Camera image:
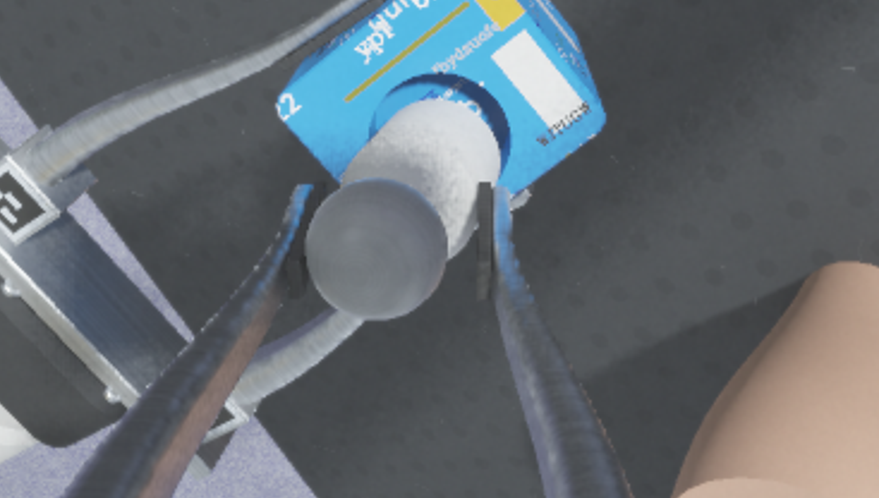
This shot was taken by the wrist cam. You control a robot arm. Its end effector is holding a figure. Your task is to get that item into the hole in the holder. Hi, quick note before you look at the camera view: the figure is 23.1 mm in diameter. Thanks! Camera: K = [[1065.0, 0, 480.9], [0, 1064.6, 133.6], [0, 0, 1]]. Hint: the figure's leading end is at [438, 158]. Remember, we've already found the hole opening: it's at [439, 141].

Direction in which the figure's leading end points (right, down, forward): [0.17, -0.28, 0.95]
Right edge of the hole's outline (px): [510, 150]

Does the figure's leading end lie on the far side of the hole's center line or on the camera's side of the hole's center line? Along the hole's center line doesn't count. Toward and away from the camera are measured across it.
Far side
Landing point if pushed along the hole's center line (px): [439, 153]

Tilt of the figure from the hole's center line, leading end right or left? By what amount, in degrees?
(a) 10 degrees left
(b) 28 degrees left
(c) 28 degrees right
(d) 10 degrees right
d

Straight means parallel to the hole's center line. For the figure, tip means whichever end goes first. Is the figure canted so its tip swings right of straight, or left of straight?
Right

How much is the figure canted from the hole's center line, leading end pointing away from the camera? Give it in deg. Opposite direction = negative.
0
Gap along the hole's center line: 3.2 mm
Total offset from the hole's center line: 2.3 mm
